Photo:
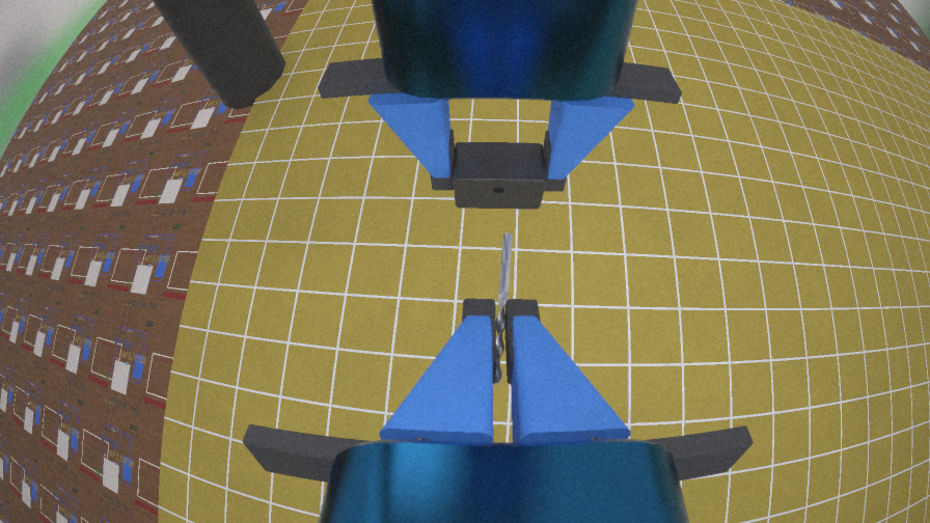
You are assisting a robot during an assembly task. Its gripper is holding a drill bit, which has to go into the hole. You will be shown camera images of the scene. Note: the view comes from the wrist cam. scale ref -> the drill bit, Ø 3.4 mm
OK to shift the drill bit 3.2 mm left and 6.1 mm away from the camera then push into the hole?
Not yet. Tilt the drill bit's back end 4° right and 10° away from the camera, pivoting on its leading end. Then make that move, and guide it straight in.
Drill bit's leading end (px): (507, 235)
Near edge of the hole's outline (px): (498, 187)
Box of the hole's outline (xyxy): [493, 187, 504, 193]
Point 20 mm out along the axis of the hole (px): (499, 235)
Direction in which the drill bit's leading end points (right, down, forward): [0.12, -0.83, 0.55]
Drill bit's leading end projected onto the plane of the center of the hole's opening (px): (506, 181)
